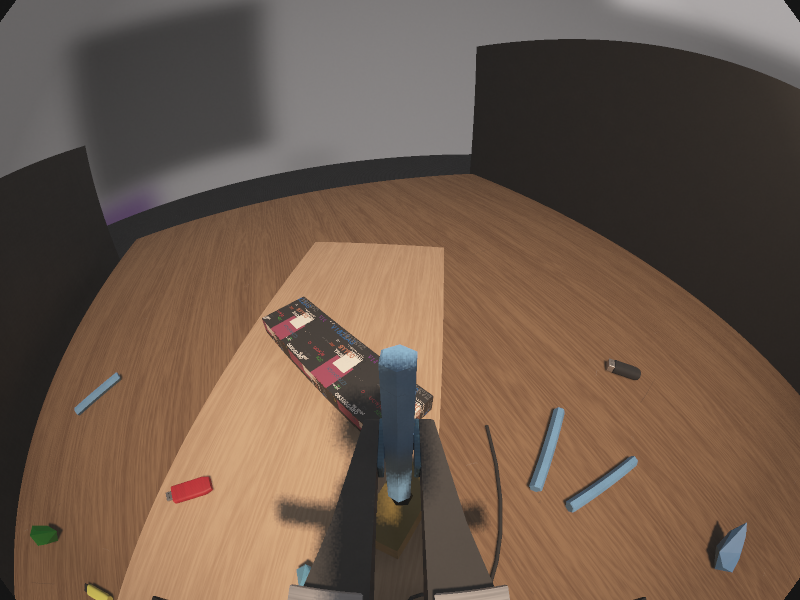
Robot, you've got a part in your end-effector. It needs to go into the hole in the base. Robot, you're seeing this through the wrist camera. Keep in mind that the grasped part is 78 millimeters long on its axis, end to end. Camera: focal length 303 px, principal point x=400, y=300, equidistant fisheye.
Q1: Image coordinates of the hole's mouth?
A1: x=401, y=496
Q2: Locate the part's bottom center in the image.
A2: x=399, y=492
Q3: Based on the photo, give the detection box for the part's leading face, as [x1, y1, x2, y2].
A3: [389, 483, 409, 500]
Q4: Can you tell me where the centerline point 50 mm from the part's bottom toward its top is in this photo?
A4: x=398, y=424
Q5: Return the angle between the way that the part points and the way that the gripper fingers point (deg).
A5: 92 degrees
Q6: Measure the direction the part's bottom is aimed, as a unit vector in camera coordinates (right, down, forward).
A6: [0.00, 0.88, 0.48]
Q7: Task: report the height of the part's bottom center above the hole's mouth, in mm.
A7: 26.6 mm
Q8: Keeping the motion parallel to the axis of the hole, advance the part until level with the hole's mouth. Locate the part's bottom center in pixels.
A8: x=399, y=506
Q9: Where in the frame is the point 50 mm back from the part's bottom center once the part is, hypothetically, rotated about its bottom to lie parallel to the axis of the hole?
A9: x=399, y=443
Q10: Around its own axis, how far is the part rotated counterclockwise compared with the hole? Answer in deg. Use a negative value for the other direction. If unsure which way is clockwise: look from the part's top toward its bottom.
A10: +24
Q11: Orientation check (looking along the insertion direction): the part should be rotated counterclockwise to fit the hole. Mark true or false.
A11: False
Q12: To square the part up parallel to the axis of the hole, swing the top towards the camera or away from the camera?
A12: Towards
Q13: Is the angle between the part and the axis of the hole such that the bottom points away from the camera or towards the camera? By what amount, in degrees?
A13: Towards, 8 degrees
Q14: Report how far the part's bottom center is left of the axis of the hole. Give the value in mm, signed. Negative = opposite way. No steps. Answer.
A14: +0.9
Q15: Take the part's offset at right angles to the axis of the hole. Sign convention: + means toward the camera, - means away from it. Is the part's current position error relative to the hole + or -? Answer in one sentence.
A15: The error is +.
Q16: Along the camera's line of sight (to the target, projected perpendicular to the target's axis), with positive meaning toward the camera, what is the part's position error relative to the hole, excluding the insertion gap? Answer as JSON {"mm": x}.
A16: {"mm": 5.8}
